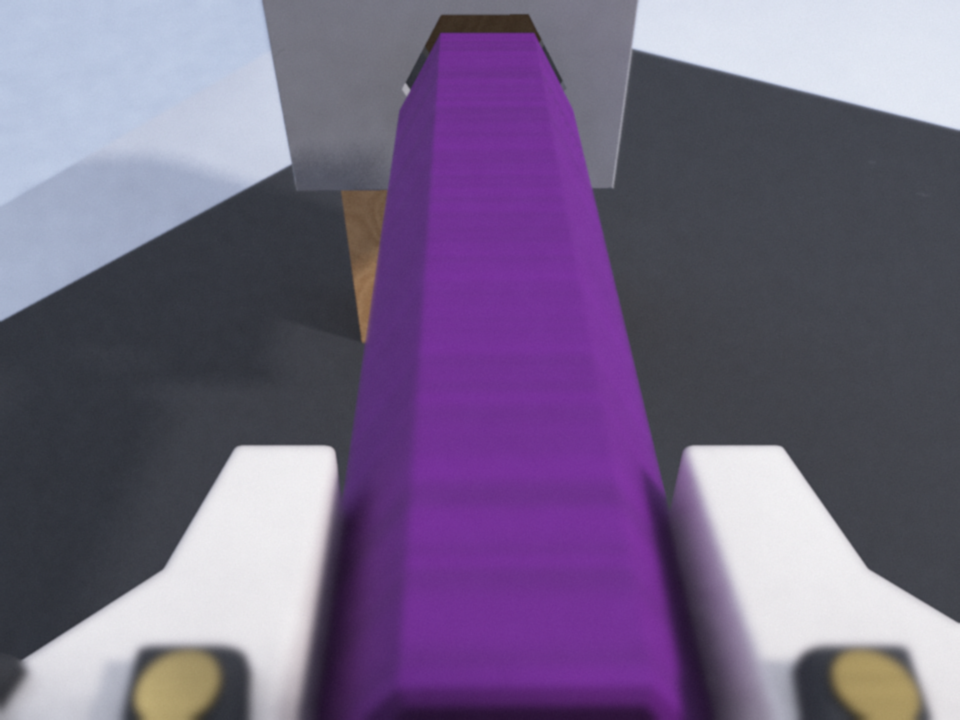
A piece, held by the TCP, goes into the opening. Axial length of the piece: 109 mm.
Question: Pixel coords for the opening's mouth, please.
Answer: [484, 88]

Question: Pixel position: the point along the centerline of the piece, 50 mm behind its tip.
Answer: [494, 279]

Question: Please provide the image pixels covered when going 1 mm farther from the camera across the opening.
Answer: 5.2

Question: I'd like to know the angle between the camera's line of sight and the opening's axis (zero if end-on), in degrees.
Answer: 23.3 deg

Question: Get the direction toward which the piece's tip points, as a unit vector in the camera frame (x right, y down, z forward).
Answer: [-0.01, -0.68, 0.73]

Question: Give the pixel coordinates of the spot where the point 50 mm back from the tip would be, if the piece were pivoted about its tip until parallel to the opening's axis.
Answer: [494, 279]

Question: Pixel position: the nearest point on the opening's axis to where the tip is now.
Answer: [485, 113]

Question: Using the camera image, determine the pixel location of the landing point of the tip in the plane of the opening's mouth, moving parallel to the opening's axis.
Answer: [485, 83]

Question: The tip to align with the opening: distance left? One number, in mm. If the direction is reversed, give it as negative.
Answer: +0.2

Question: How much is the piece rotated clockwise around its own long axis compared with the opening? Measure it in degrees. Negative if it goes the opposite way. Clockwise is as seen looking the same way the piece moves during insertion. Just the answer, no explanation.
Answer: +0.3

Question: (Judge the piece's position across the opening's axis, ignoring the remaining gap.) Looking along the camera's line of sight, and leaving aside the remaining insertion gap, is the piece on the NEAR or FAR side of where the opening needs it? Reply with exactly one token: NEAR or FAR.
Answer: NEAR

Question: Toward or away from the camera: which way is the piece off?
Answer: Toward the camera

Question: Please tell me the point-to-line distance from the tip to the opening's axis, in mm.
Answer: 1.0 mm
